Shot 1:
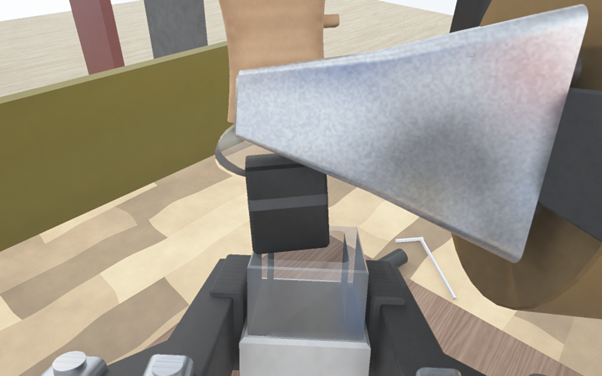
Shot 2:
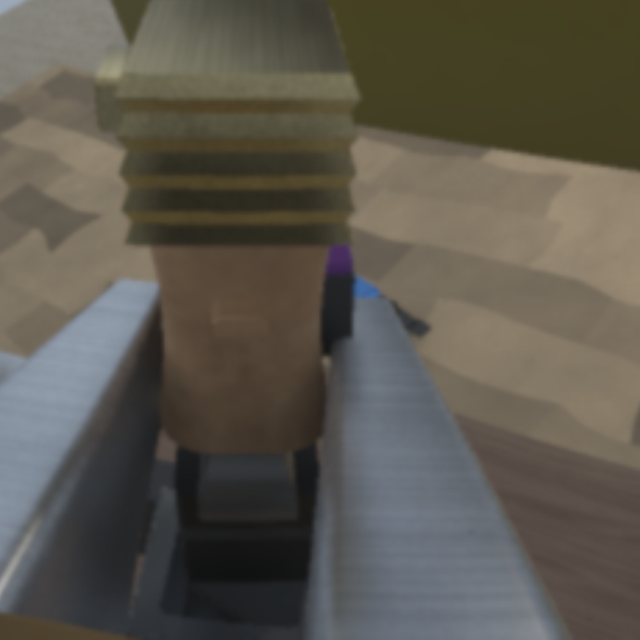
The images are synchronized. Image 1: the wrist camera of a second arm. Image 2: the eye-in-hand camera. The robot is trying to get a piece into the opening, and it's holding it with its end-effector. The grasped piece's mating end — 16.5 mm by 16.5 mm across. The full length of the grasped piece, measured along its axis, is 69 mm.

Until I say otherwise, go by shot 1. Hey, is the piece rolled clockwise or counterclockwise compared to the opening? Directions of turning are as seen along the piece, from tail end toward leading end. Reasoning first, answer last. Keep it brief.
Across its leading end, its midline runs from (254, 240) to (322, 233)
Matched to the opening, that would run from (254, 238) to (323, 235)
So it's rolled about 8° counterclockwise
=> counterclockwise

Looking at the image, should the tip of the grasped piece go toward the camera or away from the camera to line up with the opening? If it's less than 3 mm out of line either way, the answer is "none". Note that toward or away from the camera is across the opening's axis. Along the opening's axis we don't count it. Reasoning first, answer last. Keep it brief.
Shot 1: leading end at (288, 236), opening at (308, 243)
Shot 2: leading end at (251, 536), opening at (237, 567)
Let g be the gap along the axis, d the offset away from shot 1's camera, and s the offset to the right in shot 1
s ≈ -4.6 mm
In shot 1 it looks 1.4 mm out along the axis: 0.91 g + 0.41 d + 0.01 s = 1.4
In shot 2 it looks 2.3 mm across the axis (right is positive): 0.98 d - 0.19 s = 2.3
Solving: g = 0.9 mm, d = 1.5 mm
=> none

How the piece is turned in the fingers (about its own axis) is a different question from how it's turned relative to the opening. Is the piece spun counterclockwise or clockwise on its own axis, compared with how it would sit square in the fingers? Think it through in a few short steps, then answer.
Across its leading end, its midline runs from (254, 240) to (322, 233)
Square in the fingers, that would run from (254, 238) to (323, 235)
So it's rolled about 8° counterclockwise
=> counterclockwise

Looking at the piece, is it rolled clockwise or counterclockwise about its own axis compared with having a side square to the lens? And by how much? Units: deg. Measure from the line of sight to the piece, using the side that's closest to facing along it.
3° counterclockwise

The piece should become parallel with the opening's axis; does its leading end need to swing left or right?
left

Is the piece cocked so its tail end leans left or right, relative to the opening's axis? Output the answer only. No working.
left

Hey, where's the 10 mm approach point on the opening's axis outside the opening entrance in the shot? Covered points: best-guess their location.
(310, 202)

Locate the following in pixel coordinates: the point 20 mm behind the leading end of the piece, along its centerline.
(282, 151)

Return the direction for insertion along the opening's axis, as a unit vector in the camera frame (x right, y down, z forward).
[-0.03, 0.96, 0.28]

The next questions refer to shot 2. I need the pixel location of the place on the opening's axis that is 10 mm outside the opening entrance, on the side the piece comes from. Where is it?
(232, 526)

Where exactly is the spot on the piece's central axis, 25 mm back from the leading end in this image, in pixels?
(245, 402)

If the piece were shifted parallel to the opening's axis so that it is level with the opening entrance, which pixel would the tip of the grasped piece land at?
(251, 540)

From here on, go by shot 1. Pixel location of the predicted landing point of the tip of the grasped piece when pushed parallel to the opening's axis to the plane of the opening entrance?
(288, 240)

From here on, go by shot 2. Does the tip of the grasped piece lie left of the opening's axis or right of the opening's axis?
right
